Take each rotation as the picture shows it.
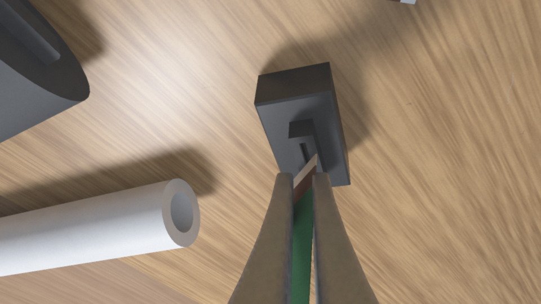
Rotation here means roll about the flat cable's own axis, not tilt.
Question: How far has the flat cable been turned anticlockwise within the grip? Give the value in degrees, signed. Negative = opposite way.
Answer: -25
